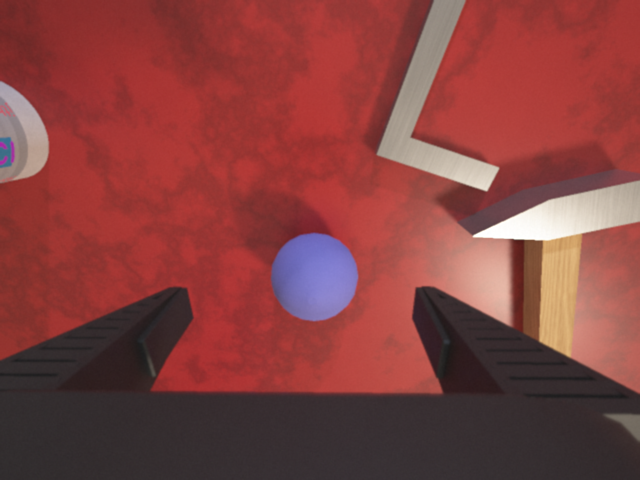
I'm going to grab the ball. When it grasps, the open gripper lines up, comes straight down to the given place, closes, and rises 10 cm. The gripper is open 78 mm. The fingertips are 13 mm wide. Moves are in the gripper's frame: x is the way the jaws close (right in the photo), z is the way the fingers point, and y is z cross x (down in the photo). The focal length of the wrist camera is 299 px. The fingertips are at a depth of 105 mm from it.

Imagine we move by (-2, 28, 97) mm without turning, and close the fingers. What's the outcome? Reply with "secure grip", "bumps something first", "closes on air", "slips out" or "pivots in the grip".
secure grip
